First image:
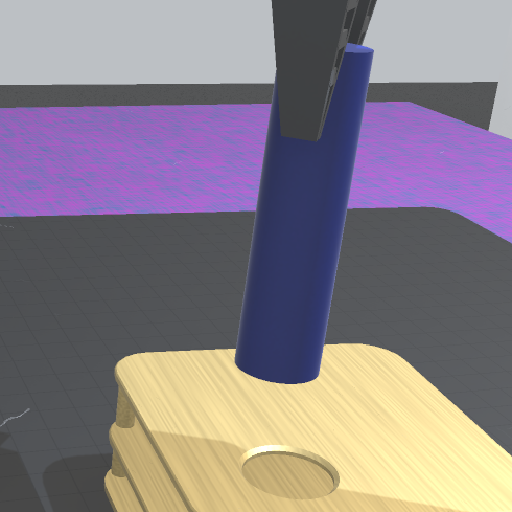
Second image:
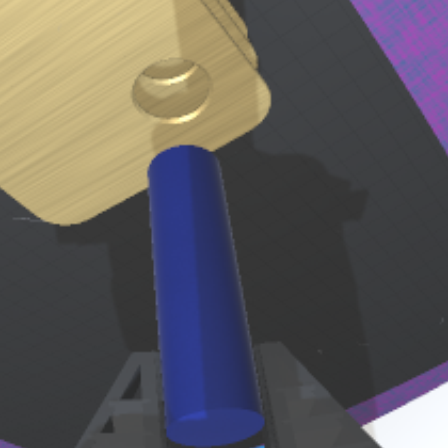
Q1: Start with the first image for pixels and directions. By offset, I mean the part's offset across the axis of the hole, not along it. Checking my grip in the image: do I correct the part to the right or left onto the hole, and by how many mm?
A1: Right, 5.9 mm
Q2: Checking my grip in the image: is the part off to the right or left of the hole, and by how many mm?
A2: Left, 5.9 mm
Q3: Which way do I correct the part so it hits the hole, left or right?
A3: right
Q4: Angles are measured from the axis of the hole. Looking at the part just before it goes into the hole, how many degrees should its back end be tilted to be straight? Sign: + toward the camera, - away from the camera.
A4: +2°
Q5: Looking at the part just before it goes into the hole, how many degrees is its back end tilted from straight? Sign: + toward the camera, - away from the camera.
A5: -2°
